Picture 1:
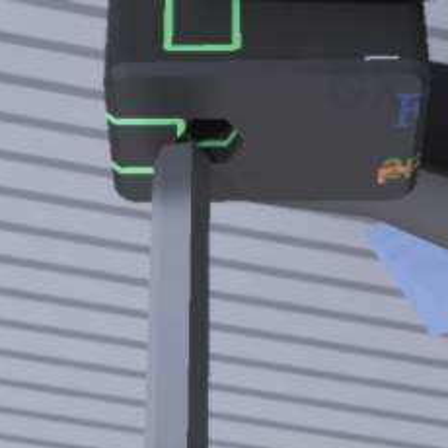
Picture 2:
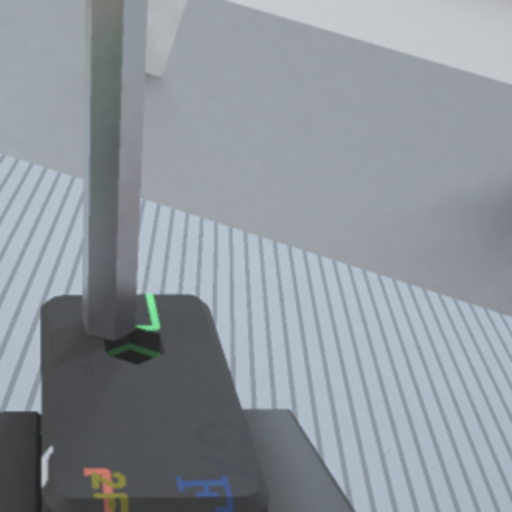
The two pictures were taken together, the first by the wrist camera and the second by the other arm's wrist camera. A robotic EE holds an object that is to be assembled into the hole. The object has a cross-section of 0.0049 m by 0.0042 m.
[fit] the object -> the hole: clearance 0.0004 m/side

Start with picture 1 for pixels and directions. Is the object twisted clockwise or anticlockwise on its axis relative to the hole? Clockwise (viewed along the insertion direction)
anticlockwise
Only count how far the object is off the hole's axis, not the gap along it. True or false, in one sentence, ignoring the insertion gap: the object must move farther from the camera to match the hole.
False, it must not move farther from the camera.
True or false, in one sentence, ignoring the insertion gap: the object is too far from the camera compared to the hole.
True, it is too far from the camera.
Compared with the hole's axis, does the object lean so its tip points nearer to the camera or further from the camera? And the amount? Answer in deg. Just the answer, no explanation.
0.0°
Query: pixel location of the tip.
(181, 160)
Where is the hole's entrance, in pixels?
(209, 141)
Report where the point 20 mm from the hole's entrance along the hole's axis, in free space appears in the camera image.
(208, 330)
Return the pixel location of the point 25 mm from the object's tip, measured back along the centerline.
(177, 399)
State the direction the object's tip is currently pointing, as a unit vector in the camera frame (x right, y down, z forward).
[0.01, -0.86, 0.50]
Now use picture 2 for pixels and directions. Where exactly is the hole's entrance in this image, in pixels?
(133, 344)
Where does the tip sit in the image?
(108, 326)
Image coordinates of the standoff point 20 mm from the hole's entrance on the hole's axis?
(141, 126)
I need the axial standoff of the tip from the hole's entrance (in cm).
0.01 cm
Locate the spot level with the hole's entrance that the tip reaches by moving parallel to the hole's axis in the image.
(108, 327)
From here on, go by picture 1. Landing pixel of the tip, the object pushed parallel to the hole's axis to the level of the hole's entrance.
(181, 159)
